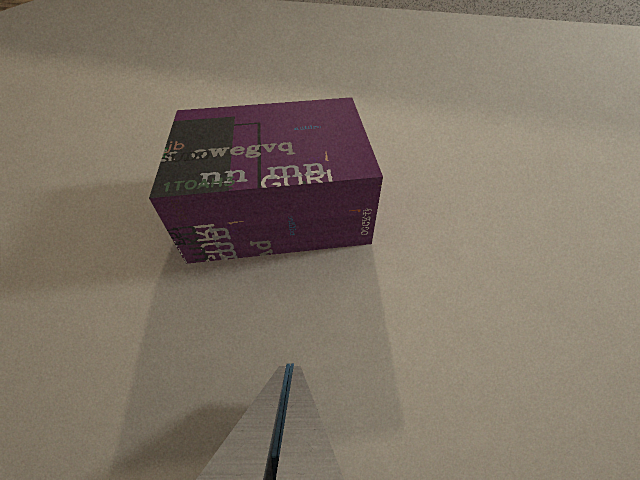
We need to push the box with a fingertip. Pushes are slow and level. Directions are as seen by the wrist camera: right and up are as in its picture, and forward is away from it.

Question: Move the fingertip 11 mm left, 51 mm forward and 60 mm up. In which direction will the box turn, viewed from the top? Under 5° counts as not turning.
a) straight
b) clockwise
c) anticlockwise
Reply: a
